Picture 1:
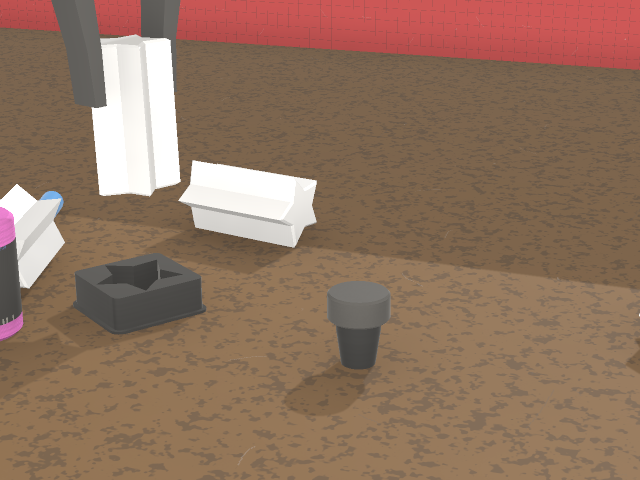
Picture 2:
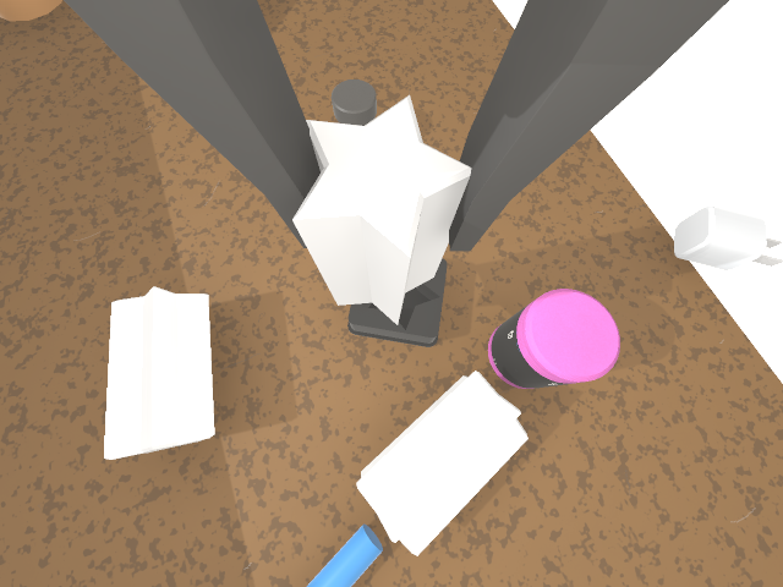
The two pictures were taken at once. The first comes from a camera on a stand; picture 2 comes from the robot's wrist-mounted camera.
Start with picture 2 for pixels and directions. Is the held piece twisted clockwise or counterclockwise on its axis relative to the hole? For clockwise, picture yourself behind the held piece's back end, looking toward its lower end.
counterclockwise

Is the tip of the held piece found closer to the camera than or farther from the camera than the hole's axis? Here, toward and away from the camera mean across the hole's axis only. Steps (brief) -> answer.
Picture 2: lower end at (381, 277), hole at (399, 290)
Picture 1: lower end at (136, 187), hole at (137, 274)
Let g be the gap along the axis, d the offset away from picture 2's camera, and s the offset to the right in picture 2
s ≈ -8.5 mm
In picture 2 it looks 4.5 mm out along the axis: 0.33 g + 0.94 d + 0.06 s = 4.5
In picture 1 it looks 43.4 mm out along the axis: 0.94 g - 0.29 d - 0.2 s = 43.4
Solving: g = 41.5 mm, d = -9.2 mm
So: closer

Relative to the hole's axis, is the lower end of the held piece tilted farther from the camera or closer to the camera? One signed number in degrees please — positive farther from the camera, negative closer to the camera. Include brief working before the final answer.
Lower end at (381, 277)
50 mm back along its center line: (380, 218)
If it were straight, that would be at (379, 212)
The difference has a component of 6.0 px closer to the camera
At about 3.07 px/mm, that's 6.0 / 3.07 = 2.0 mm
Its back end leans asin(2.0 / 50) = 2° that way, so its lower end points farther from the camera
So: 2

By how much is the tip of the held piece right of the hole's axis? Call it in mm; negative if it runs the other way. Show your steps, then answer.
Lower end at (381, 277), hole at (399, 290)
Gap along the axis ≈ 41.6 mm
Pushed straight in, it lands at (382, 305)
Its miss has a component of 15.6 px left
Scale that way ≈ 1.83 px/mm
Offset = 15.6 / 1.83 = 8.5 mm
So: -8.5
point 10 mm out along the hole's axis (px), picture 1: (136, 255)
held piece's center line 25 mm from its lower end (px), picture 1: (132, 138)
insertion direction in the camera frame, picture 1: [0.01, 0.95, 0.32]
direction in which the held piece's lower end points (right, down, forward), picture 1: [0.04, 0.95, 0.30]
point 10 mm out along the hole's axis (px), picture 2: (399, 283)
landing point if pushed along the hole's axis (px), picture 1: (140, 265)

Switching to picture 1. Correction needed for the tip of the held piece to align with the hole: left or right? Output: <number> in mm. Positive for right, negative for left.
-1.7
